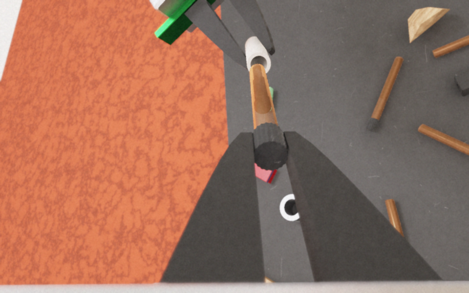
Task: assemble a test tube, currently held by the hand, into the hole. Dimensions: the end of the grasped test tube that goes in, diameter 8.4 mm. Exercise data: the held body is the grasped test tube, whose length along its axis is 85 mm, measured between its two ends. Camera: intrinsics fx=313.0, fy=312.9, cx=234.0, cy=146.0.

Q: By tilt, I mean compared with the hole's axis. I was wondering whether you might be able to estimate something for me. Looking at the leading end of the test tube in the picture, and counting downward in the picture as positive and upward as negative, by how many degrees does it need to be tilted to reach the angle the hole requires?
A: +3°

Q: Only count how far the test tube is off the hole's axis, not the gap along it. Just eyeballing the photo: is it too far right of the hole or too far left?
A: It's too far left.

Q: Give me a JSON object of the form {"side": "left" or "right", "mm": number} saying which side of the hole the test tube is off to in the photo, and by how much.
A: {"side": "left", "mm": 1.5}

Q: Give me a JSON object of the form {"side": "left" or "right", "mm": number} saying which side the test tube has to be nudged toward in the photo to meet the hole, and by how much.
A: {"side": "right", "mm": 1.5}
